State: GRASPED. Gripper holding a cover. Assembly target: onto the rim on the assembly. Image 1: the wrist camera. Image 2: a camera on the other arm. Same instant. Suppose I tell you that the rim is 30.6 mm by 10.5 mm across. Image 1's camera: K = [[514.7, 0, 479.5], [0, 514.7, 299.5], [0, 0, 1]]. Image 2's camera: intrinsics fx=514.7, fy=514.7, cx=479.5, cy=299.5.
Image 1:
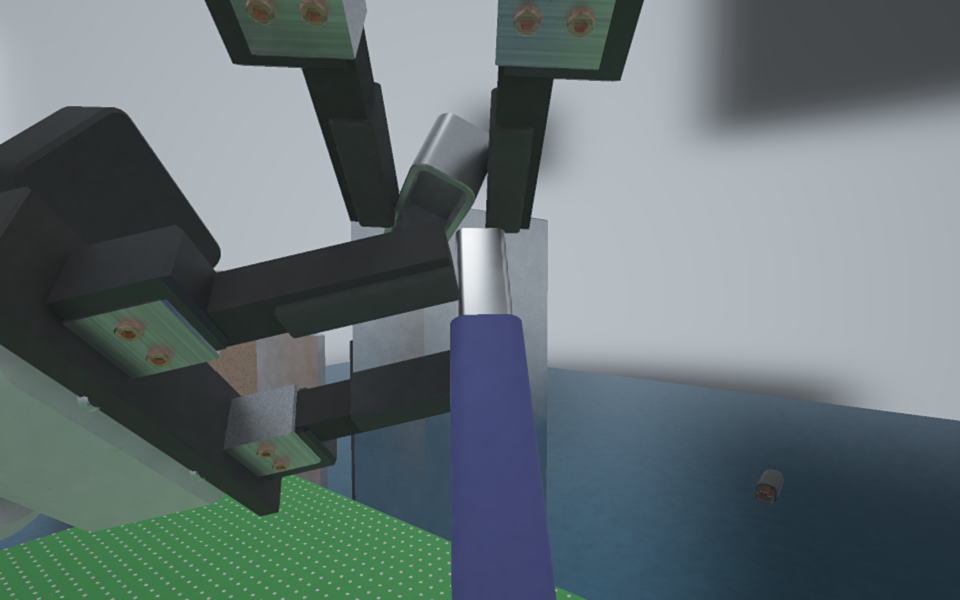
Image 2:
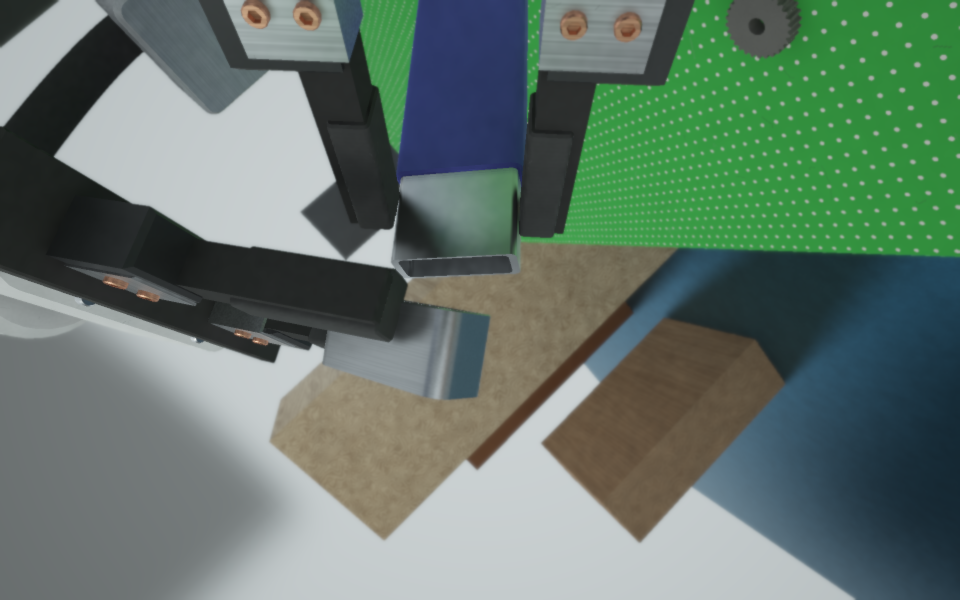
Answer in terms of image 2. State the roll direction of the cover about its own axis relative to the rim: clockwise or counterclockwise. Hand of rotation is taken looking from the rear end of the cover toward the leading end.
Counterclockwise
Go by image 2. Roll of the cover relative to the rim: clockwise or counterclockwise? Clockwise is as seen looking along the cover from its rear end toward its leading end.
Counterclockwise
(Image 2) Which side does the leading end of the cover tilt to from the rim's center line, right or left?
Right
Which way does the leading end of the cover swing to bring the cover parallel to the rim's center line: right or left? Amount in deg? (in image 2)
Left, 4°
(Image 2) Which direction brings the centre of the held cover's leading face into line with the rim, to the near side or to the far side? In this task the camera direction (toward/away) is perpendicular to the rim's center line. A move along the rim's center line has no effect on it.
Far side
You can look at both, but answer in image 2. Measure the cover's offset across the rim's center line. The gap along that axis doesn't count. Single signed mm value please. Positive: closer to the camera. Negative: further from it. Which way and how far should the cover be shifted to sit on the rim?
-10
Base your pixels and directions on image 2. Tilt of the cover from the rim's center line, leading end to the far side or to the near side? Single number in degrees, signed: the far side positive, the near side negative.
-23
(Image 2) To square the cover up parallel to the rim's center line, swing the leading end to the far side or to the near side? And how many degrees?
Far side, 23°
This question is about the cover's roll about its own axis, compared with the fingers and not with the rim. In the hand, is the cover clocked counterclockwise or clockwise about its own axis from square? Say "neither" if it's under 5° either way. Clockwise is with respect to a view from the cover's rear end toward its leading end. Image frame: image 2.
Counterclockwise
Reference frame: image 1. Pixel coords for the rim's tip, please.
(478, 278)
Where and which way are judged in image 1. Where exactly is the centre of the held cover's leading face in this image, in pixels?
(424, 219)
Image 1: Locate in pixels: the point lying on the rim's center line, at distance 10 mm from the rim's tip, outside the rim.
(477, 249)
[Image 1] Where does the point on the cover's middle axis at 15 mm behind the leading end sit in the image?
(445, 175)
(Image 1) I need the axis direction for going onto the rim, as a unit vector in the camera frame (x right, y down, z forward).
[0.04, 0.75, -0.66]
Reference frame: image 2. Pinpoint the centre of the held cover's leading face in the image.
(409, 301)
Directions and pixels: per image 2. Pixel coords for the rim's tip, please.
(455, 267)
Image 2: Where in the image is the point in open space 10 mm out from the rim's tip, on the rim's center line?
(453, 305)
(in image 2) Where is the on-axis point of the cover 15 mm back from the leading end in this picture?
(398, 371)
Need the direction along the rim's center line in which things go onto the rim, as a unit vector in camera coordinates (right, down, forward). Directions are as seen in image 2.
[0.04, -0.92, 0.39]
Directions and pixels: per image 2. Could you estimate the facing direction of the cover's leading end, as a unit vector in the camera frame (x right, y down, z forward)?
[0.16, -0.99, 0.01]
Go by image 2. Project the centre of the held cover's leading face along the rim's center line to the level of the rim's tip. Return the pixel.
(415, 243)
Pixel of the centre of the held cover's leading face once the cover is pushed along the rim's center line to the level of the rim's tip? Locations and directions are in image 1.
(422, 259)
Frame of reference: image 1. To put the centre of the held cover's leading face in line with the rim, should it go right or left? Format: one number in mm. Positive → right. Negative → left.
+13
